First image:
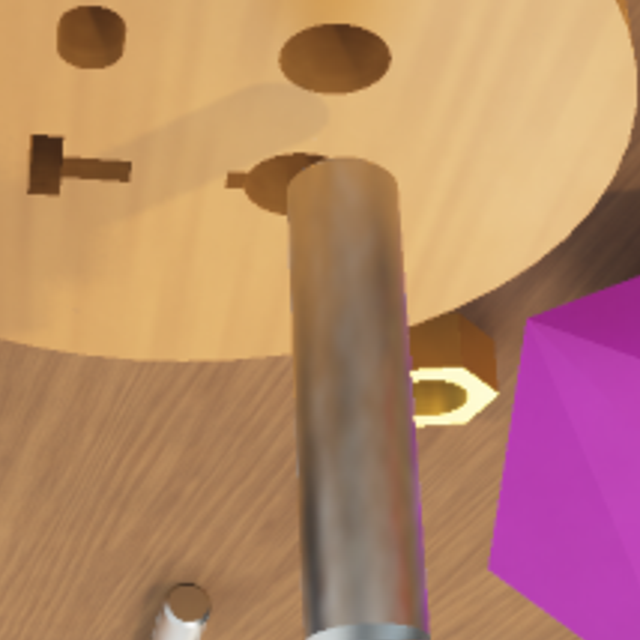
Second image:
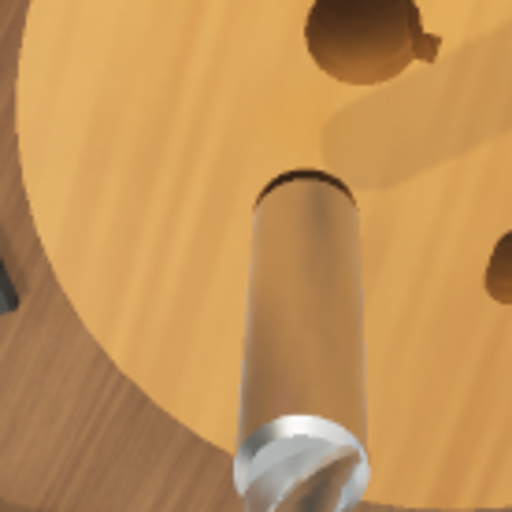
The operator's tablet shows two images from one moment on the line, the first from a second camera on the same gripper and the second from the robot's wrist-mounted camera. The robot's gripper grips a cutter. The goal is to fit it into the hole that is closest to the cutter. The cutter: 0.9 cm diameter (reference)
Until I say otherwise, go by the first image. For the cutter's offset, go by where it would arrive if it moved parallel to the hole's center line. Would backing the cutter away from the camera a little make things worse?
Yes
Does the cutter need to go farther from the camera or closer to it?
Closer to the camera, by 4.1 mm.
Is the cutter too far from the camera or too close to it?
Too far from the camera, by 4.1 mm.
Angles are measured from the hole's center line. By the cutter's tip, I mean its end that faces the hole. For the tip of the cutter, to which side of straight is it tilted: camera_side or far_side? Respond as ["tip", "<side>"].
["tip", "camera_side"]
